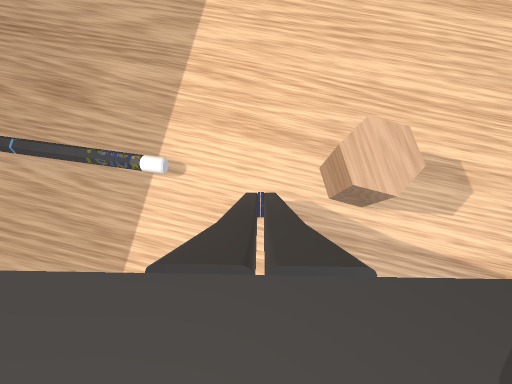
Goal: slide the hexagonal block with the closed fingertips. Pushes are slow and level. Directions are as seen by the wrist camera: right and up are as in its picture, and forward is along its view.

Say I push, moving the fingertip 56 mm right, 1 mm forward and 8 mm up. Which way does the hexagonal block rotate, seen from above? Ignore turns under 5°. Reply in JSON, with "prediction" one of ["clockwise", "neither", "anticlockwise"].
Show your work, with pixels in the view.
The push goes from (260, 197) to (365, 181).
In the view, it goes mostly right.
The center of mass is at (364, 167). Projected to the push's height, it's at (360, 169).
The push's line passes below the center of mass.
Pushing right, below the center of mass, turns it counterclockwise.
Answer: {"prediction": "anticlockwise"}
